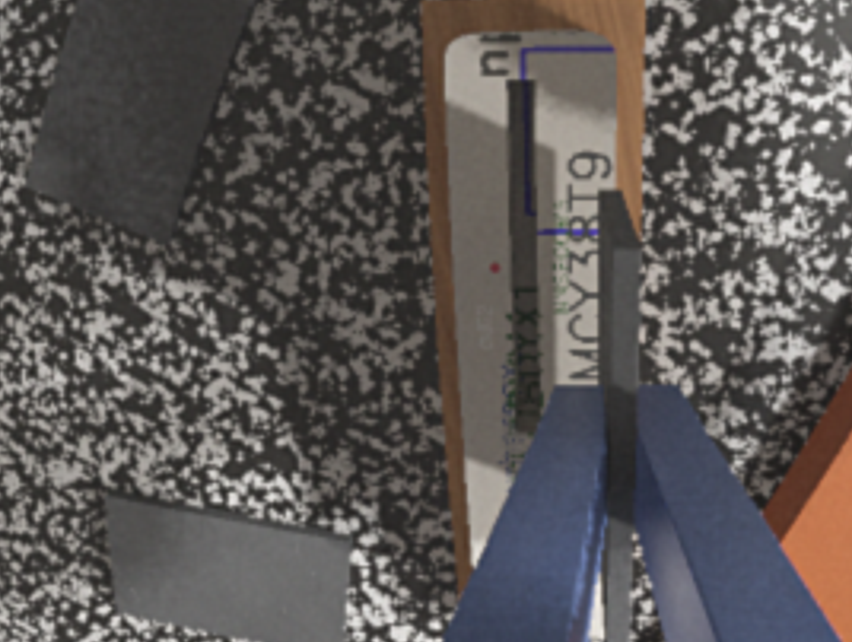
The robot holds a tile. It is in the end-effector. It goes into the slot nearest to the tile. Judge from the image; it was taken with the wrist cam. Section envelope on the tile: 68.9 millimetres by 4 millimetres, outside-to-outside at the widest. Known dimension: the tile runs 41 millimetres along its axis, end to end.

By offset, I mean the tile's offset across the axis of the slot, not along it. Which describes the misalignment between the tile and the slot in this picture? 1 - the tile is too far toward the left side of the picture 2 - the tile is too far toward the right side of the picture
2

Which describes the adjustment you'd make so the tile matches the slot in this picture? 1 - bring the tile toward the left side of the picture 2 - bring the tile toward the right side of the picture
1

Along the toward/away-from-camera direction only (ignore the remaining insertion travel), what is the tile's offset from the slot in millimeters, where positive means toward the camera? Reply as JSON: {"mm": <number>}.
{"mm": -19}

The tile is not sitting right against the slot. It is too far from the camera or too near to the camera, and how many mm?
Too far from the camera, by 19 mm.

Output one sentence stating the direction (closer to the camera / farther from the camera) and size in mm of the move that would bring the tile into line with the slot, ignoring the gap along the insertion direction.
Move it 19 mm closer to the camera.
